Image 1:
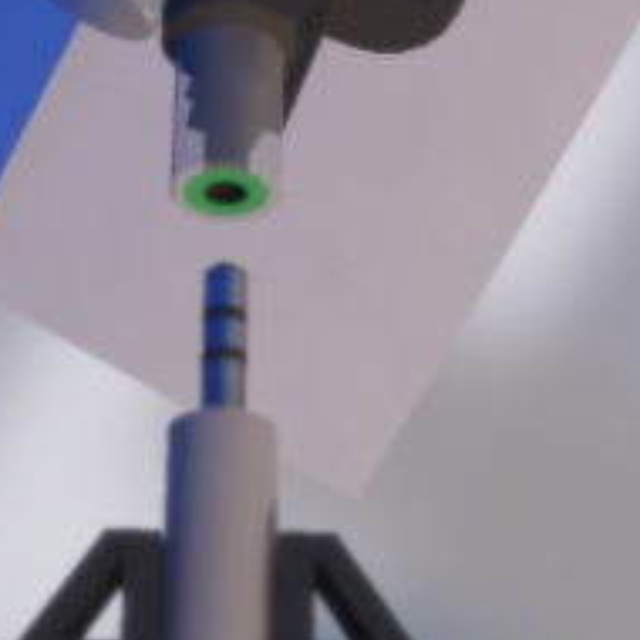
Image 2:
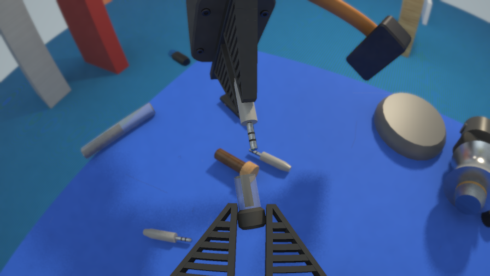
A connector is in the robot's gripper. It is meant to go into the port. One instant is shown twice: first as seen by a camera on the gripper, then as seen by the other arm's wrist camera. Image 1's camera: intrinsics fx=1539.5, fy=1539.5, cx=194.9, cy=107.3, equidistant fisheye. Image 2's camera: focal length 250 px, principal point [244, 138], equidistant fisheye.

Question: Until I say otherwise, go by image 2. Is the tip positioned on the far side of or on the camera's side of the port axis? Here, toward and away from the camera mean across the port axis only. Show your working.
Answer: Image 2: tip at [254, 150], port at [244, 176]
Image 1: tip at [225, 269], port at [226, 193]
Let g be the gap along the axis, d the offset away from image 2's camera, and s the offset to the right in image 2
s ≈ 6.6 mm
In image 2 it looks 11.3 mm out along the axis: 0.99 g - 0.14 d = 11.3
In image 1 it looks 0.1 mm across the axis (right is positive): -0.96 d + 0.28 s = 0.1
Solving: g = 11.7 mm, d = 1.8 mm
Answer: Far side

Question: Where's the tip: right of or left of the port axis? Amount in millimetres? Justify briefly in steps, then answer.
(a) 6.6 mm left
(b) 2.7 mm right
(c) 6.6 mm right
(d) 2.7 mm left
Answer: Tip at [254, 150], port at [244, 176]
Gap along the axis ≈ 11.6 mm
Pushed straight in, it lands at [258, 174]
Its miss has a component of 14.3 px right
Scale that way ≈ 2.17 px/mm
Offset = 14.3 / 2.17 = 6.6 mm
Answer: c
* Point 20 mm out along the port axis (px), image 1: [221, 402]
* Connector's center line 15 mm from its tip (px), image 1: [222, 443]
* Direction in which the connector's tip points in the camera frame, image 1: [0.03, -0.81, 0.59]
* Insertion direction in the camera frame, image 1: [0.03, -0.81, 0.59]
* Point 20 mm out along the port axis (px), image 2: [237, 134]
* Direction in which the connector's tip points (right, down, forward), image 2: [0.16, 0.94, -0.29]
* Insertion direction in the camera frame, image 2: [0.16, 0.94, -0.29]
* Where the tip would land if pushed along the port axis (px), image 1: [228, 148]
